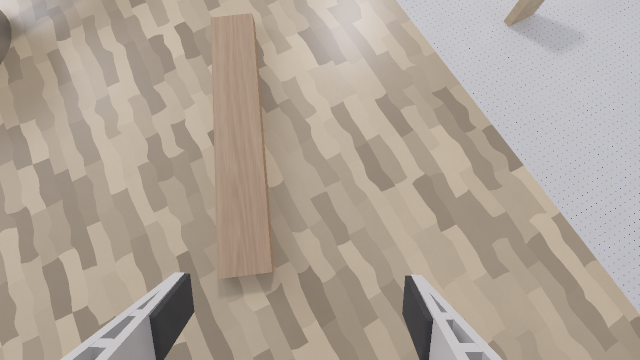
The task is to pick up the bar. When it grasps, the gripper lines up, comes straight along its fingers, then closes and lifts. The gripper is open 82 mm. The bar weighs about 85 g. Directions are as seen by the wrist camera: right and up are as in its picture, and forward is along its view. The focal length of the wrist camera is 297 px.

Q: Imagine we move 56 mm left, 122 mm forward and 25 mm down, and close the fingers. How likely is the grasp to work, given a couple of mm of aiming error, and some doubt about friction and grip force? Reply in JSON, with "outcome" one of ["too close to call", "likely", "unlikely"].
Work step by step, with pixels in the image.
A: Open fingertips: [187, 266] and [290, 267]
Their height above the table: 11 mm
Way in: clear.
The fingers overlap it by 6 mm from their tips.
Width at the pads: 43 mm
Once gripped, the pads press on it about 5° from head-on.
Weight: about 85 g
Center of mass: [239, 131]
The pads can hold that.
Answer: {"outcome": "likely"}

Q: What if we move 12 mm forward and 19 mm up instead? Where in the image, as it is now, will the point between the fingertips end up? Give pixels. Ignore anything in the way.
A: [299, 238]

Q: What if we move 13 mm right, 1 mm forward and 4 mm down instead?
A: [330, 302]
